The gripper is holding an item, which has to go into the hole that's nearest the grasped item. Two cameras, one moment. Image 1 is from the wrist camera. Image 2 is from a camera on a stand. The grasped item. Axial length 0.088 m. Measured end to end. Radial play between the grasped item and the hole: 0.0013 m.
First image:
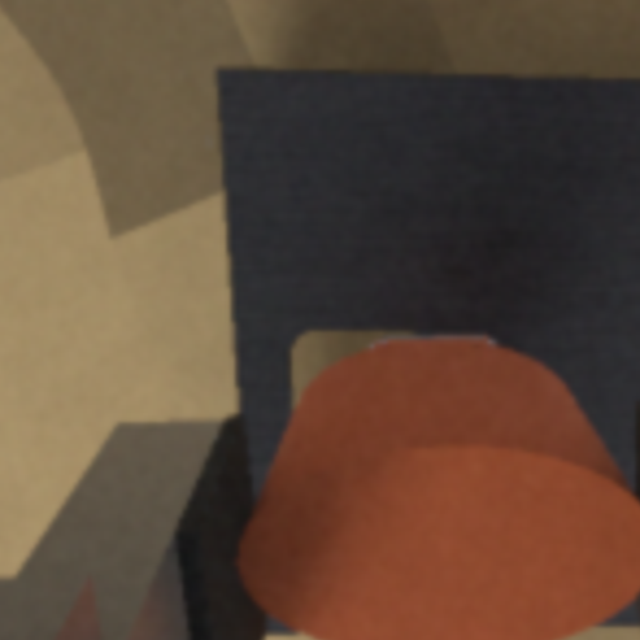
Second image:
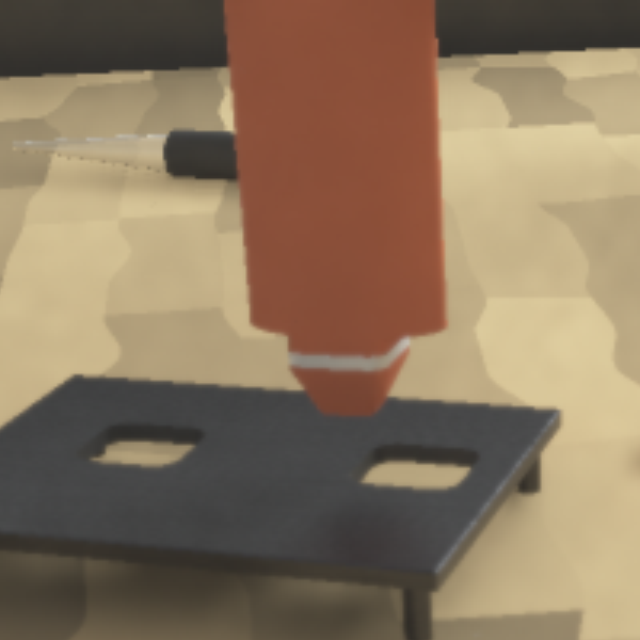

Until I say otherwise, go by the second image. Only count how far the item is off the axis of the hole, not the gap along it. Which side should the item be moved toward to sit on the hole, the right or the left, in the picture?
right
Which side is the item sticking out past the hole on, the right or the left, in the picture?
left
